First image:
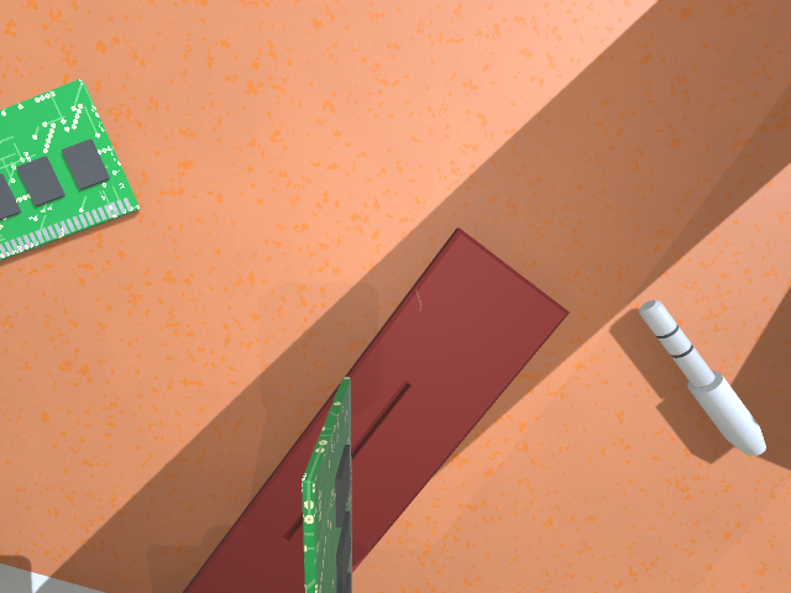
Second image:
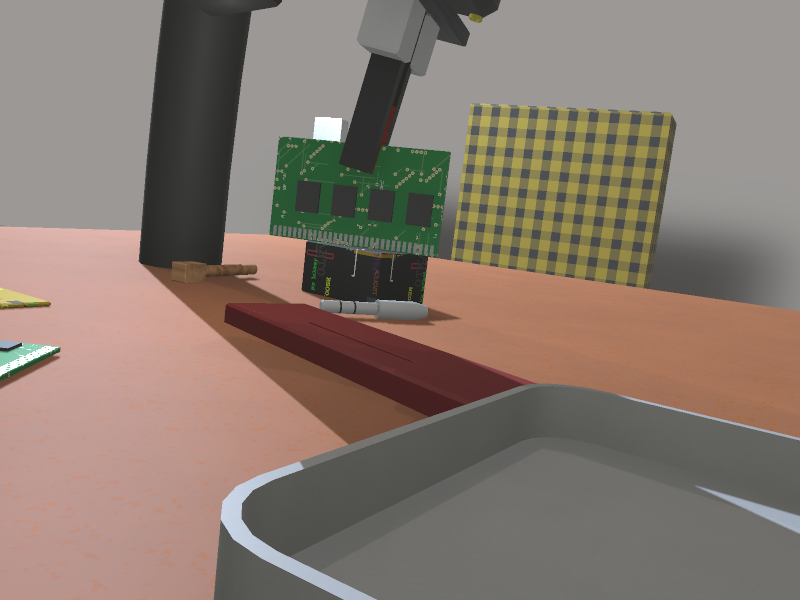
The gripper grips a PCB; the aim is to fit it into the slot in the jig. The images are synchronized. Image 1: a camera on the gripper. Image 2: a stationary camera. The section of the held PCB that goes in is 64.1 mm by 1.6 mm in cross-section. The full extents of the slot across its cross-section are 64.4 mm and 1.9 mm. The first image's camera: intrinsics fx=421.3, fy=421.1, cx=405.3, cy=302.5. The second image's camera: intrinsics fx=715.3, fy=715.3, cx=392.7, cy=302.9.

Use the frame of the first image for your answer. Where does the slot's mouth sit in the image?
(344, 465)

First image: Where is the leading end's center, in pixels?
(348, 514)

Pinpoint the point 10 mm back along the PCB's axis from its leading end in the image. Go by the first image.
(341, 548)

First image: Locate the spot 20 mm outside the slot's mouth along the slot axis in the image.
(332, 509)

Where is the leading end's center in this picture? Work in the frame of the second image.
(350, 245)

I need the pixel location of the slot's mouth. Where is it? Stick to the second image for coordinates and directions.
(356, 340)

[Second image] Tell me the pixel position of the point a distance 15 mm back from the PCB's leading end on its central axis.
(355, 204)

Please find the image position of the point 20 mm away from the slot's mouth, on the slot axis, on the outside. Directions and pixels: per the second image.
(362, 284)

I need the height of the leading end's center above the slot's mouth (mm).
32.3 mm

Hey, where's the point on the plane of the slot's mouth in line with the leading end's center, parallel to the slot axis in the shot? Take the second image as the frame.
(341, 334)

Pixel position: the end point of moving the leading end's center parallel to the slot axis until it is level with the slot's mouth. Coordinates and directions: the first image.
(363, 440)

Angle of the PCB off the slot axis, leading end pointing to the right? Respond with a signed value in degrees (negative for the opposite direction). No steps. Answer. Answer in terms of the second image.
0

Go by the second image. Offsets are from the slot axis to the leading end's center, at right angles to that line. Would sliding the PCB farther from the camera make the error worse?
Yes

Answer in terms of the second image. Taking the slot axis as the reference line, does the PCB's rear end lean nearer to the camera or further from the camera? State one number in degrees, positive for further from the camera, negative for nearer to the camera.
1

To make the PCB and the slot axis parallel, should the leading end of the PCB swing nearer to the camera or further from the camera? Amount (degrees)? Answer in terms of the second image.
Further, 1 deg

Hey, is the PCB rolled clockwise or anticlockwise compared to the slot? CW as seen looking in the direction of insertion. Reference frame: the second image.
Anticlockwise
